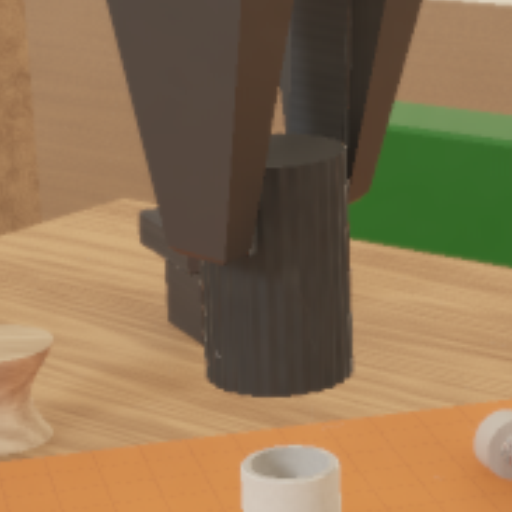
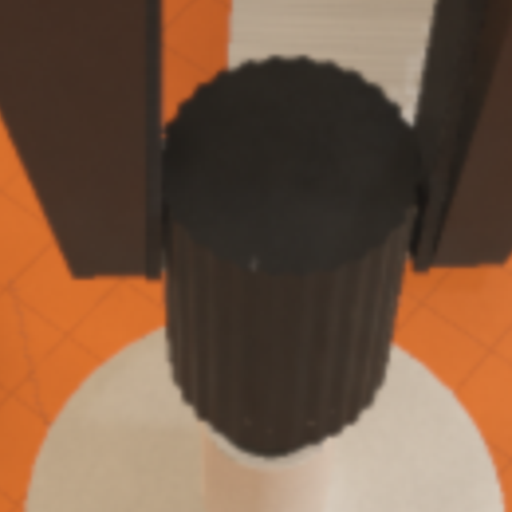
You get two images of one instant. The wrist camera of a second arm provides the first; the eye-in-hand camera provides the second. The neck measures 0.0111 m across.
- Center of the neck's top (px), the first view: [289, 462]
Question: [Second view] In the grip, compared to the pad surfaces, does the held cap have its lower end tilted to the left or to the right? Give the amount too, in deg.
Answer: Right, 2°
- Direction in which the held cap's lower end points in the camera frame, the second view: [0.05, 0.46, 0.89]
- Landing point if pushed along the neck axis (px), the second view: [274, 412]
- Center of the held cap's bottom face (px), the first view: [279, 372]
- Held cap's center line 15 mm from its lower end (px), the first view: [274, 241]
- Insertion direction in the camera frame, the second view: [0.05, 0.46, 0.89]
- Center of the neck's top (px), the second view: [269, 405]
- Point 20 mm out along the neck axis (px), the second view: [275, 281]
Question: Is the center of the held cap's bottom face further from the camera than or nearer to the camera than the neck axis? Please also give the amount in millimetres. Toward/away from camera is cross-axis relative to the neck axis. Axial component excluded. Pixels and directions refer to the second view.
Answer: Nearer, 1 mm
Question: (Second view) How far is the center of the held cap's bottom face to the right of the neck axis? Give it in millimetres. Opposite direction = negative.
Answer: 0
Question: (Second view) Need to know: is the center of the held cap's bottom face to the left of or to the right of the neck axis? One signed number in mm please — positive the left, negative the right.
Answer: 0
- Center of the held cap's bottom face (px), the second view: [277, 349]
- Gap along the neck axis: 11 mm
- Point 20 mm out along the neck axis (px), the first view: [282, 292]
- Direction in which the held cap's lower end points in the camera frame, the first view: [0.04, 0.95, 0.30]
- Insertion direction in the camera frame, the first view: [0.04, 0.95, 0.30]
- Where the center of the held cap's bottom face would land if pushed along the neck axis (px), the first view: [283, 462]
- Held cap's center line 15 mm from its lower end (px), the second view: [283, 246]
